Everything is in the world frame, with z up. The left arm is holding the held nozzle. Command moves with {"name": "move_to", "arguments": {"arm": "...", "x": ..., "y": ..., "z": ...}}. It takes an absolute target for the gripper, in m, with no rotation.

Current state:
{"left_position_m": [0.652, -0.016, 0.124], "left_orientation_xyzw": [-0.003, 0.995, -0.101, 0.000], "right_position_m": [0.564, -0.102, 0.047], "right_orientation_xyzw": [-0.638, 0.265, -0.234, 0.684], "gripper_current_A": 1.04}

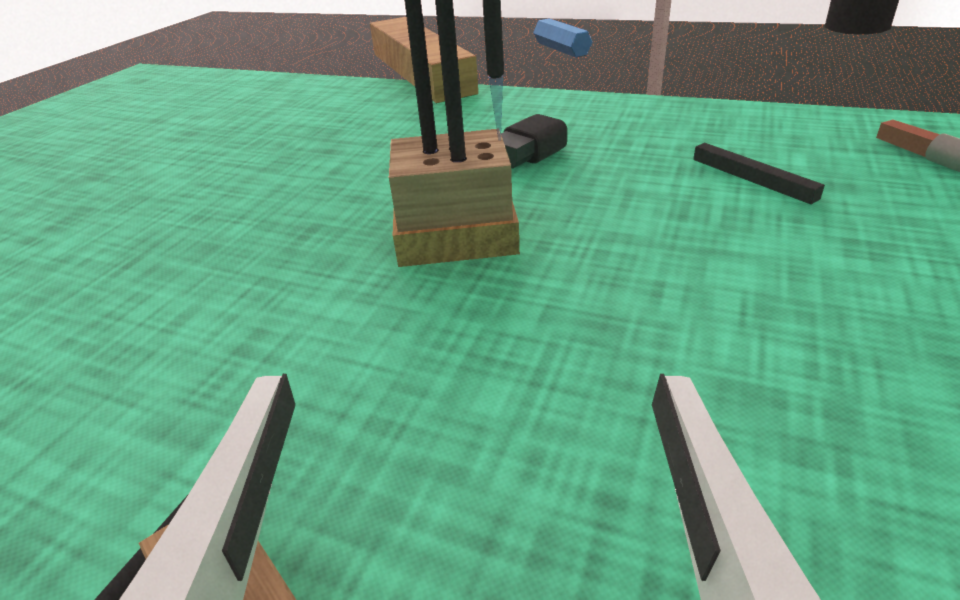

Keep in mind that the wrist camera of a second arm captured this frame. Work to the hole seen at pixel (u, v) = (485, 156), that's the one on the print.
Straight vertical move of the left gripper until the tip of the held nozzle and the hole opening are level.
{"name": "move_to", "arguments": {"arm": "left", "x": 0.652, "y": -0.016, "z": 0.113}}

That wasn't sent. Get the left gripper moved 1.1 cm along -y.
{"name": "move_to", "arguments": {"arm": "left", "x": 0.652, "y": -0.027, "z": 0.124}}

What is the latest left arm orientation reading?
[-0.003, 0.995, -0.101, 0.000]
